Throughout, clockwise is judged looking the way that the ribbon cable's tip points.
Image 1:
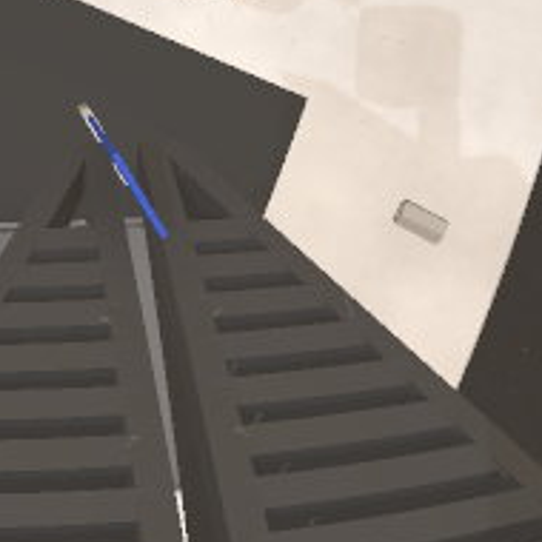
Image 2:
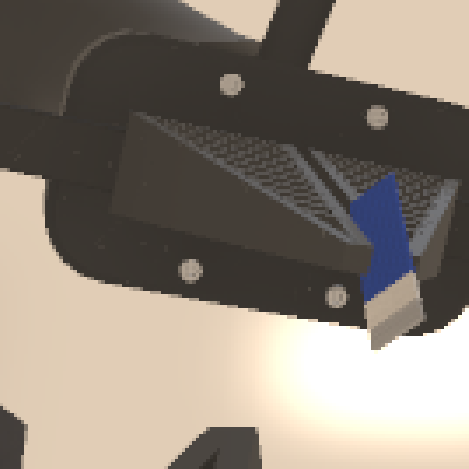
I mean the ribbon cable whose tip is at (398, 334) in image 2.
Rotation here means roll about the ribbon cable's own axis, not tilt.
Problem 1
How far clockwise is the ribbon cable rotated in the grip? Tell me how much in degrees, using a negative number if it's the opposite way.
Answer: -30
